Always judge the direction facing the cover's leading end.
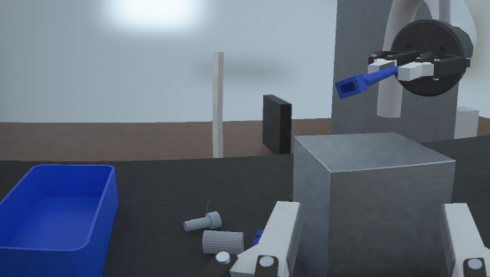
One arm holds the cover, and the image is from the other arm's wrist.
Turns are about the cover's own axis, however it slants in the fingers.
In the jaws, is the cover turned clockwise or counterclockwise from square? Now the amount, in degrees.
Counterclockwise, 21.6 degrees
